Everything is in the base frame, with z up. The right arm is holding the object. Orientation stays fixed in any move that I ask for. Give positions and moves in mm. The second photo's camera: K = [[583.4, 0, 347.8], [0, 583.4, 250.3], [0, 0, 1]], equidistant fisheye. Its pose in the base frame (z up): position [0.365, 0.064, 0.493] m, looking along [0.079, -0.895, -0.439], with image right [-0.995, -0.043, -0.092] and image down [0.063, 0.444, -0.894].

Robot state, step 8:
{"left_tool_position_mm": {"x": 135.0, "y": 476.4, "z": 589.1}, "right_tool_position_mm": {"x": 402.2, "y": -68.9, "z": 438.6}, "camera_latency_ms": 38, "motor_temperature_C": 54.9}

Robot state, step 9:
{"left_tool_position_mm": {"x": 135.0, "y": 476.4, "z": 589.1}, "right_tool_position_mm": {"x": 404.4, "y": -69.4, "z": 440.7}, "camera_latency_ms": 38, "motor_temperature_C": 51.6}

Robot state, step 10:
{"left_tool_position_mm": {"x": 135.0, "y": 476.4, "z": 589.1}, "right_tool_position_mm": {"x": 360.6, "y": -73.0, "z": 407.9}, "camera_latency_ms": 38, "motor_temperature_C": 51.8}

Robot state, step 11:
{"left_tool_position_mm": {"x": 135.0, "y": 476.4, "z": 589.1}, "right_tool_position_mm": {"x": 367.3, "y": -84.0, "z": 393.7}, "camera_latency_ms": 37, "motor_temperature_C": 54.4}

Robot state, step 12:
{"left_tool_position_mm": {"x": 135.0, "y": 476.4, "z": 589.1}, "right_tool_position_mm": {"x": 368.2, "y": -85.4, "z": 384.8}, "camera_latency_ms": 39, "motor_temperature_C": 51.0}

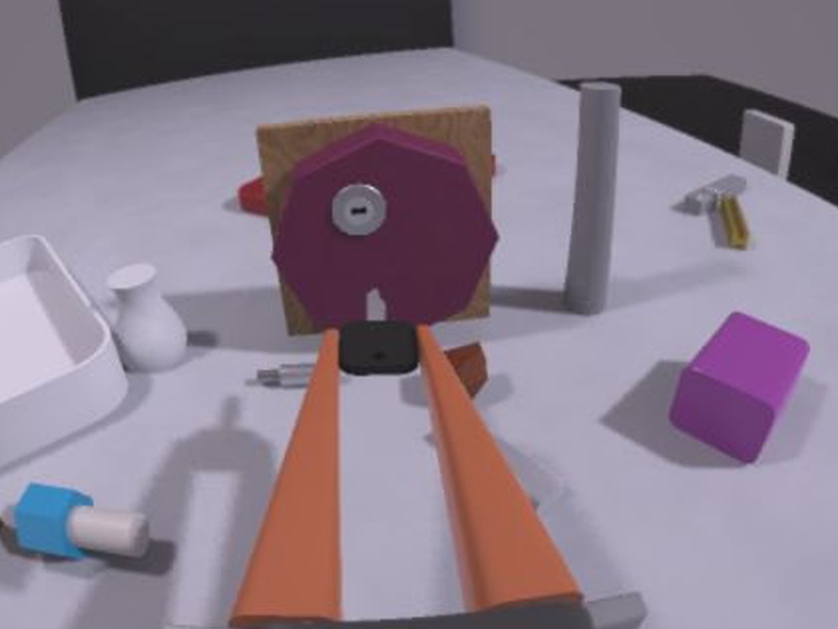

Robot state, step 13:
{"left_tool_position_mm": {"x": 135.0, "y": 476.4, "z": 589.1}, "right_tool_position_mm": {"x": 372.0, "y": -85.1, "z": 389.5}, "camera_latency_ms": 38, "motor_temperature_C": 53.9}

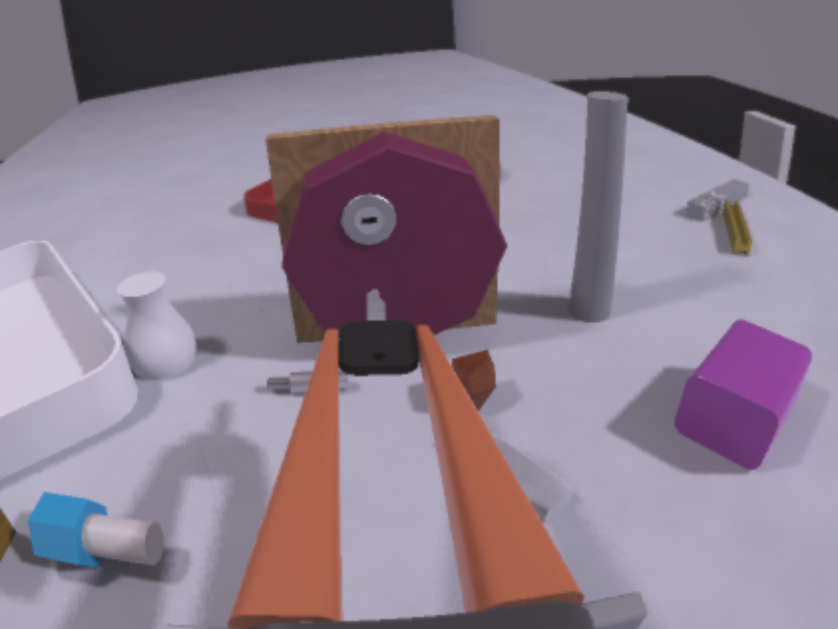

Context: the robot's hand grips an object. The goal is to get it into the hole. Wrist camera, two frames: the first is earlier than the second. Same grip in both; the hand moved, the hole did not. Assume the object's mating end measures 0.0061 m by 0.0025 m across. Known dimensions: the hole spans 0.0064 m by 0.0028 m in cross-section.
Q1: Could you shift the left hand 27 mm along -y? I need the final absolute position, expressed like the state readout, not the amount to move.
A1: {"x": 135.0, "y": 449.4, "z": 589.1}
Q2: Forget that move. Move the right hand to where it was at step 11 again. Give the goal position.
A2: {"x": 367.3, "y": -84.0, "z": 393.7}
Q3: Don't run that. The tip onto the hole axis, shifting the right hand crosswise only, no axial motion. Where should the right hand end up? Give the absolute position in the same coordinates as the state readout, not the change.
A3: {"x": 371.3, "y": -85.1, "z": 398.4}
